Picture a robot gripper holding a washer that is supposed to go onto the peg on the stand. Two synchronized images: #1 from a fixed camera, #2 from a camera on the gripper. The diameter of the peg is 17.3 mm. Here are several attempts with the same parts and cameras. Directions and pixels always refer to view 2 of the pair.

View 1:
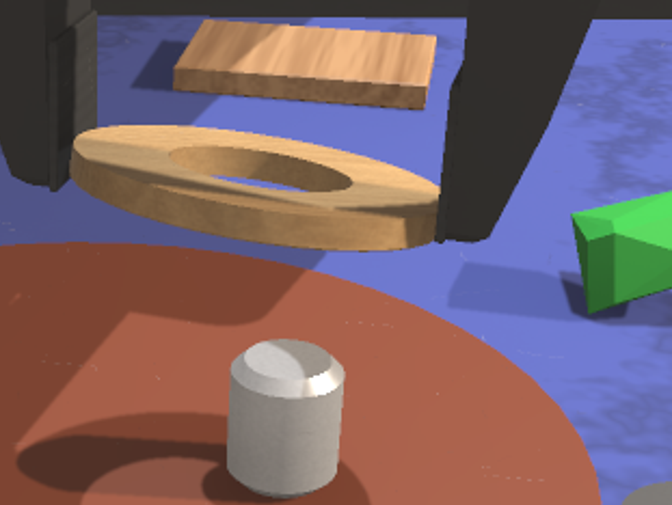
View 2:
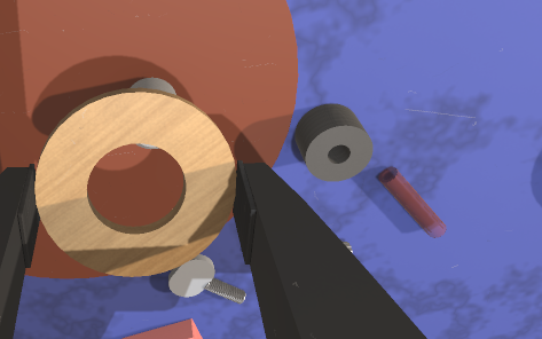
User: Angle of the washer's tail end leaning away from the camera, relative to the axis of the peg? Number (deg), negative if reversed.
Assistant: -11

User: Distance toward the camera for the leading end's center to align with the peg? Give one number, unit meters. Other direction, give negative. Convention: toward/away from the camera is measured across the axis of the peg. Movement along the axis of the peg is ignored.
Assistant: 0.0019

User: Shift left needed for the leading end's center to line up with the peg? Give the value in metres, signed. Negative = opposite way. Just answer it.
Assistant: -0.0058

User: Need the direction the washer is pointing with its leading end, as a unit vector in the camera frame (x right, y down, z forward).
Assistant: [-0.07, -0.37, 0.93]

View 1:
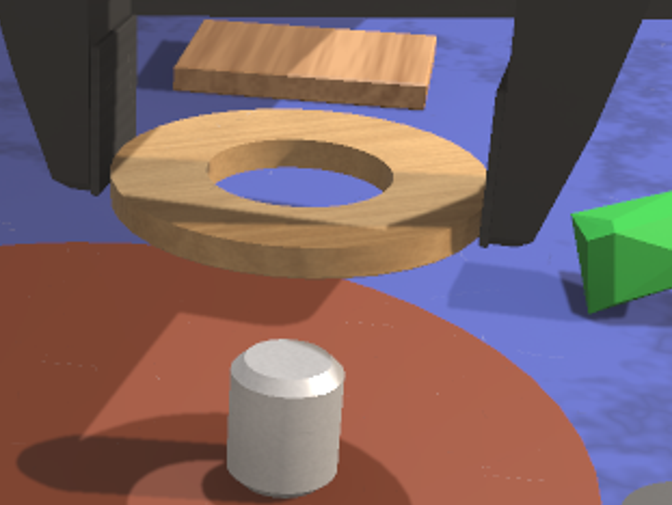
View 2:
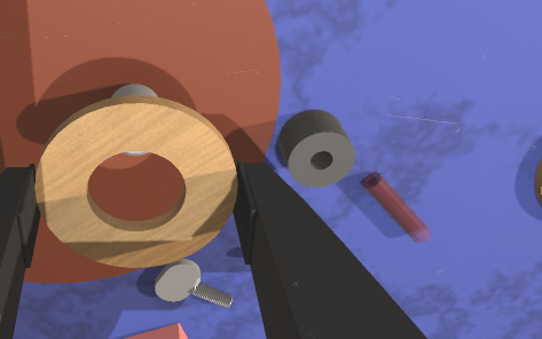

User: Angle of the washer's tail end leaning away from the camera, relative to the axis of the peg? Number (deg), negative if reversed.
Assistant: 0

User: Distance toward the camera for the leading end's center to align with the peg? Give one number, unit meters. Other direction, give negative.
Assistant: 0.0000

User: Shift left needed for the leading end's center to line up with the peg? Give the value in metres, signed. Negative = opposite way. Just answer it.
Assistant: 0.0000

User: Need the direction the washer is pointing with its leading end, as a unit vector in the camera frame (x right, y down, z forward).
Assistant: [0.00, -0.54, 0.84]
